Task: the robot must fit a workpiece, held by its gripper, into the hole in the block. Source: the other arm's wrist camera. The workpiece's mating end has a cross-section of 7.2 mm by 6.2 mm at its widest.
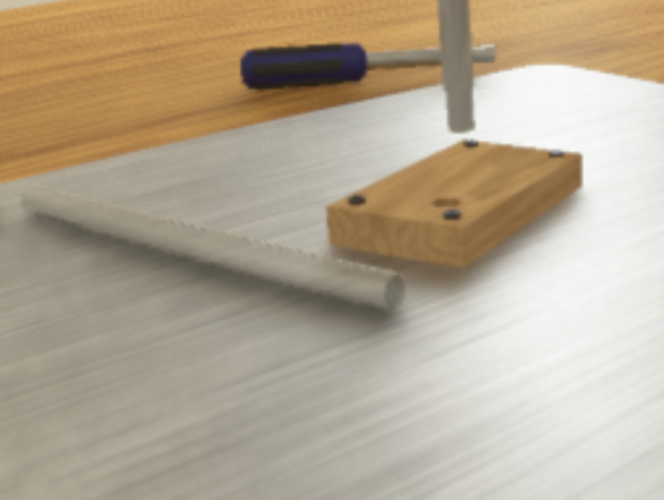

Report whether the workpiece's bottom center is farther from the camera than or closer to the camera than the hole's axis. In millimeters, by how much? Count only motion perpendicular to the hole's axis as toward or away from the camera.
5.6 mm closer
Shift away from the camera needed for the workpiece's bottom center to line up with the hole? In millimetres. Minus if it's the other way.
+5.6
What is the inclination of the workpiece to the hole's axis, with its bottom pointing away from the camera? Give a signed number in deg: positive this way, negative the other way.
+5
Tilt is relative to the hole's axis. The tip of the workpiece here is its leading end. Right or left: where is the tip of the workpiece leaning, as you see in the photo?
right
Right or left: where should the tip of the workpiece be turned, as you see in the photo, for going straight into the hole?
left
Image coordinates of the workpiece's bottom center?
[461, 129]
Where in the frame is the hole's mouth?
[446, 202]
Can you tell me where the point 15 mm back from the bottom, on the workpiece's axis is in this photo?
[457, 66]
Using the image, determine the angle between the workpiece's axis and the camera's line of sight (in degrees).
71
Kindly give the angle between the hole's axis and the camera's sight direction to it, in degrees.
72
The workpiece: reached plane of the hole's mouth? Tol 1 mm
No
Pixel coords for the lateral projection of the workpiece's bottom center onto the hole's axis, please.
[443, 124]
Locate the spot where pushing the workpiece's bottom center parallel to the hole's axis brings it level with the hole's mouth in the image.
[464, 209]
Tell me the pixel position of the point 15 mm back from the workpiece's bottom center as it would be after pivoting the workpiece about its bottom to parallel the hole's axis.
[459, 65]
